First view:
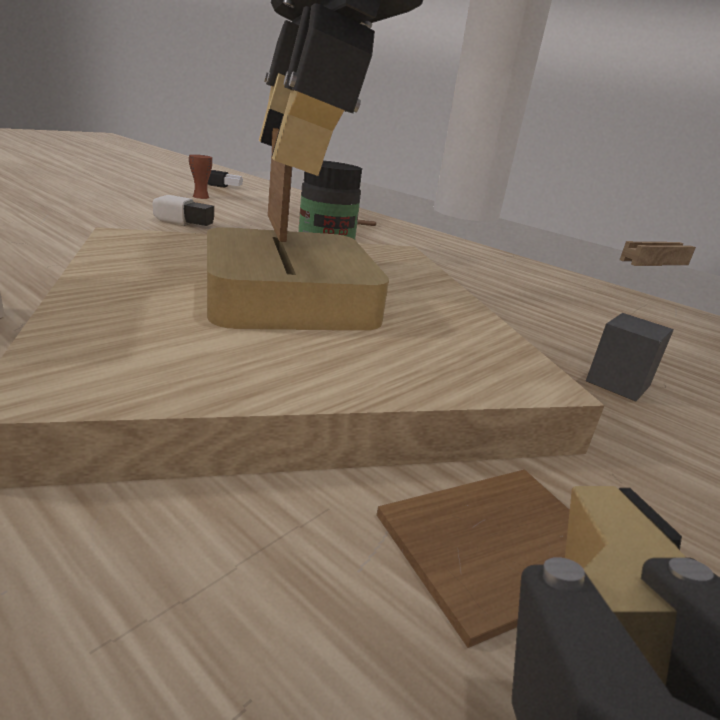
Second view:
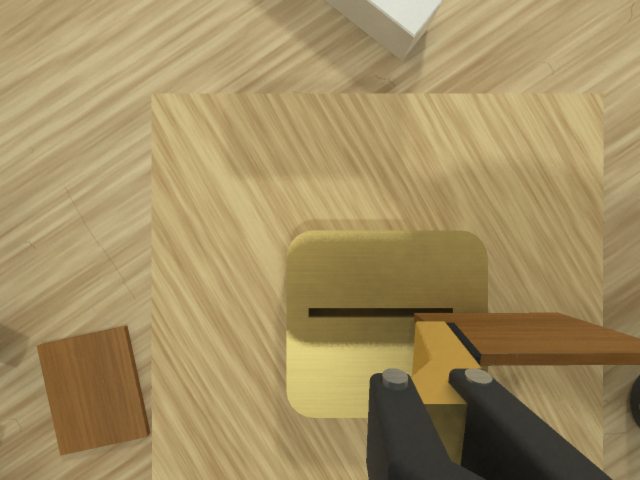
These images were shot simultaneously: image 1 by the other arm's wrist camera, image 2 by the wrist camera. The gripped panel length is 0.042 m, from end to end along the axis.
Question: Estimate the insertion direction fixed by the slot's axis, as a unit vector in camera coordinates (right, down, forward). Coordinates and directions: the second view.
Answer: [0.00, 0.00, 1.00]
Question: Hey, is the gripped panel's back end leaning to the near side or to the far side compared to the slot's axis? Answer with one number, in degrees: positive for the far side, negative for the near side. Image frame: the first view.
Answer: 1
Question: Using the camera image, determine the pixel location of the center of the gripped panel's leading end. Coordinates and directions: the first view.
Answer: (276, 227)
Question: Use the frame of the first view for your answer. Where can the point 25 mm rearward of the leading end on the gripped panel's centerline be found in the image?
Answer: (280, 172)
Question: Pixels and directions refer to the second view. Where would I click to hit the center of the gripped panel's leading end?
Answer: (486, 317)
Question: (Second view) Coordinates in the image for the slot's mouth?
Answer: (380, 312)
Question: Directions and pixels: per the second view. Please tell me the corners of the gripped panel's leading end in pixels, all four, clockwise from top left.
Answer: (413, 313), (558, 312), (557, 321), (413, 321)
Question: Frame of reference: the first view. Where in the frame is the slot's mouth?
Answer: (283, 254)
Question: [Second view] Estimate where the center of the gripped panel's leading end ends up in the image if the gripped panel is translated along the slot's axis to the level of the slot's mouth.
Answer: (484, 316)
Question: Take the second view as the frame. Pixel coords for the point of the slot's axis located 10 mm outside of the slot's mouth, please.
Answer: (386, 319)
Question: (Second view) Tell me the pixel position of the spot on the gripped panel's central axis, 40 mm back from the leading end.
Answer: (570, 356)
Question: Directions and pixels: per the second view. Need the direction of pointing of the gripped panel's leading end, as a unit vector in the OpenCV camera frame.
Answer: [-0.02, -0.02, 1.00]
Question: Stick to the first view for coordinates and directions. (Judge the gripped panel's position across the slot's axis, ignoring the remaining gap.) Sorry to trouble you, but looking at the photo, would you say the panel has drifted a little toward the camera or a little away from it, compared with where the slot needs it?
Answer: away
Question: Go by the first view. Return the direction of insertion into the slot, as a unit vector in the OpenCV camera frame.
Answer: [-0.12, 0.89, 0.44]
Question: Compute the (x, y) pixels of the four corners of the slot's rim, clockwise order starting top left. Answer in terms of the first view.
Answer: (272, 237), (279, 237), (296, 274), (286, 274)
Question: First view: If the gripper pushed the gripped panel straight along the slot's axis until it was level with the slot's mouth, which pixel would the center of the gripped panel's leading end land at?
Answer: (276, 231)
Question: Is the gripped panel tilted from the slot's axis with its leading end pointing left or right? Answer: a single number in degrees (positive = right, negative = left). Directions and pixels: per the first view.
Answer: -1
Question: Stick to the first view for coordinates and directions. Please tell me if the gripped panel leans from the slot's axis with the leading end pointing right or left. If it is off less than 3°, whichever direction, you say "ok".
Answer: ok
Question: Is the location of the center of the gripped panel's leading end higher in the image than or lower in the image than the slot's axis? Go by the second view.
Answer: Lower
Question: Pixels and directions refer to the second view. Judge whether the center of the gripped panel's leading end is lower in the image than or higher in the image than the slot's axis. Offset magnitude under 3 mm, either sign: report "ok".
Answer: ok
